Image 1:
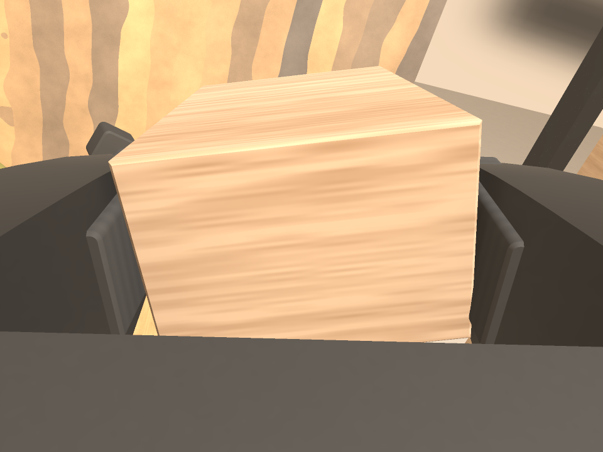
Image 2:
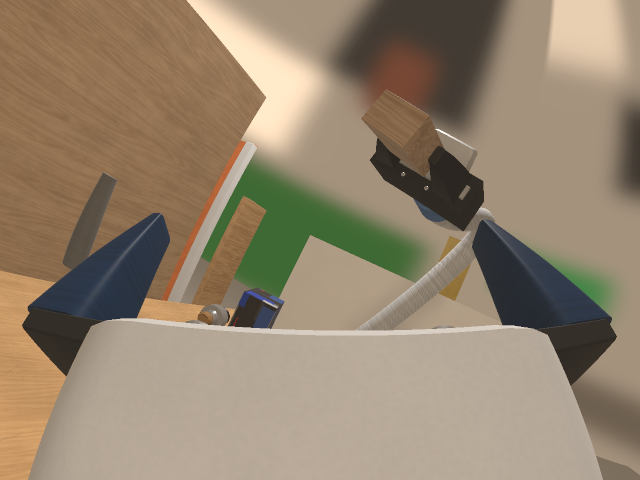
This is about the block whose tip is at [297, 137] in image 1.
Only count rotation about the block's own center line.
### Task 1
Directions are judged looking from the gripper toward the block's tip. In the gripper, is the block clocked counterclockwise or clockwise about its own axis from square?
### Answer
counterclockwise

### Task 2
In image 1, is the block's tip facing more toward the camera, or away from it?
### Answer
away

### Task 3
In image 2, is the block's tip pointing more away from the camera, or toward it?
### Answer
toward

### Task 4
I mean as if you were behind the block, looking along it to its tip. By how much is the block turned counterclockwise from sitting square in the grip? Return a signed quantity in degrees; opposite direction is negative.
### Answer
7.2

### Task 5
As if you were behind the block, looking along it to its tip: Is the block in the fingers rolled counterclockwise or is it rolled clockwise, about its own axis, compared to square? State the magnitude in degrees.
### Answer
7.2 degrees counterclockwise
